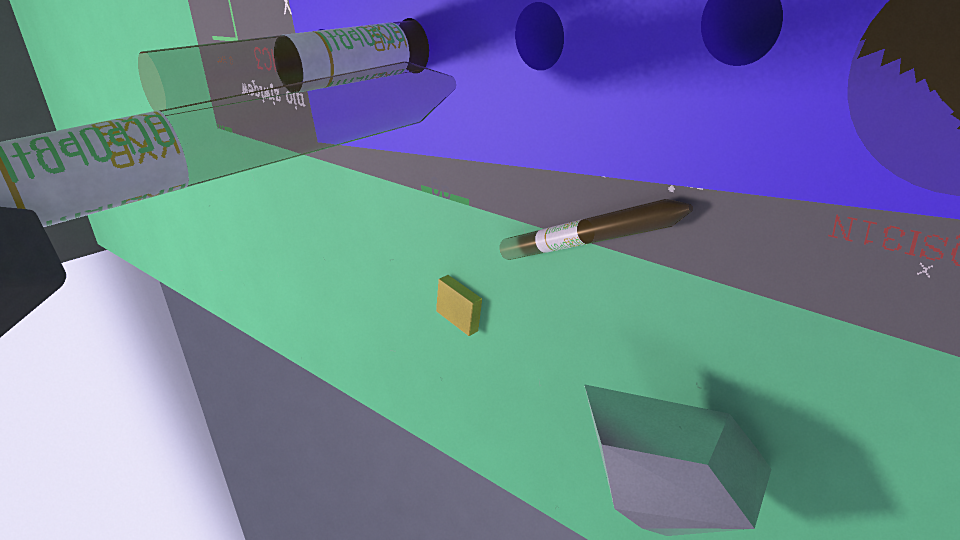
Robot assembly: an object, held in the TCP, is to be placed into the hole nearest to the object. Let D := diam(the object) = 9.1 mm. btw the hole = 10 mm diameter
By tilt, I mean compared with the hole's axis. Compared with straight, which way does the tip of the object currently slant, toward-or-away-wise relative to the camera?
Toward the camera
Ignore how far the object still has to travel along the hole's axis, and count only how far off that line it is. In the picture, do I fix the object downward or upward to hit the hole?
Fix it upward in the picture.
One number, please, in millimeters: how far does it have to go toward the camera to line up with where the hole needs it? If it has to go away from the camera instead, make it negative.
+9.7 mm
